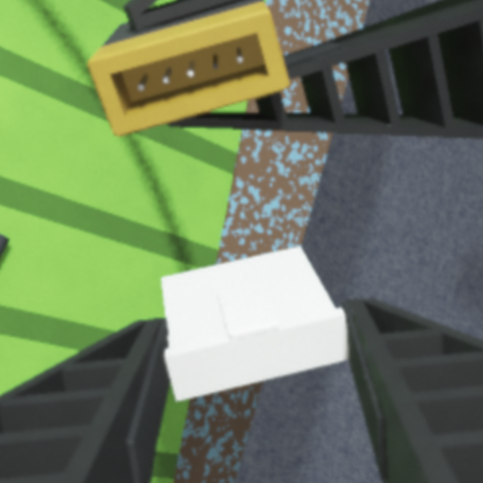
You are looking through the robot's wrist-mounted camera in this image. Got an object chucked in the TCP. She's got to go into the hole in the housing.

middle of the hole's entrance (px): (190, 75)
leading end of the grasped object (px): (235, 279)
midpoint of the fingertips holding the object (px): (257, 333)
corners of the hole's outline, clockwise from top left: (109, 74), (257, 32), (269, 76), (125, 117)
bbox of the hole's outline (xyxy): [109, 32, 269, 117]
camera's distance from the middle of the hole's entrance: 14.1 cm
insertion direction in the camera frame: [-0.11, -0.41, 0.91]
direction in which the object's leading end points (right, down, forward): [-0.21, -0.38, 0.90]
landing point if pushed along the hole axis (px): (234, 266)
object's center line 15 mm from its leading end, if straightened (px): (236, 318)
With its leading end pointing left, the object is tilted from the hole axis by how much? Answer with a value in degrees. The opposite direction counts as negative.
6
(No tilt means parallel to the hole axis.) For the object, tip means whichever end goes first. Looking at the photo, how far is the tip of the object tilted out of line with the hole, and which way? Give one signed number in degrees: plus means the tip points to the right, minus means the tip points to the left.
-6°
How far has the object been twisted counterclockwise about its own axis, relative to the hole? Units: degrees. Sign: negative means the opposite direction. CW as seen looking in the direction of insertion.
-6
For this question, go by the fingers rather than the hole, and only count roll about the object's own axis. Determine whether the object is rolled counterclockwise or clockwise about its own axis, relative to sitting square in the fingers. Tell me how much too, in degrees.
5° counterclockwise
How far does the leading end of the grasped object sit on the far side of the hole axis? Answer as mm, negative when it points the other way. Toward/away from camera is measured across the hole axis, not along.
33.3
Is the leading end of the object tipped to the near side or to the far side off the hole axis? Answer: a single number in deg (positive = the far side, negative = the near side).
2
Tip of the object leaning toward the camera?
No
